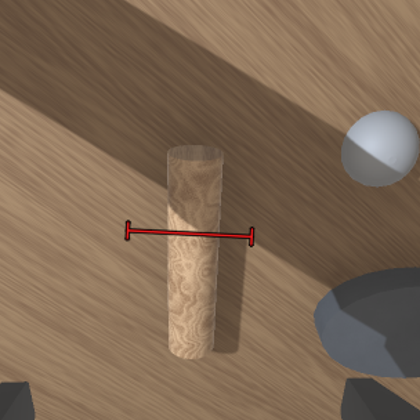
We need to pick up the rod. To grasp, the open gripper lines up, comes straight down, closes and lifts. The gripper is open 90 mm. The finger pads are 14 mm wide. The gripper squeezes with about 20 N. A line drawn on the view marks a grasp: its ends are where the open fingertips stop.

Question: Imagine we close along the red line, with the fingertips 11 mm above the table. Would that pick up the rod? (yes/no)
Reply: yes
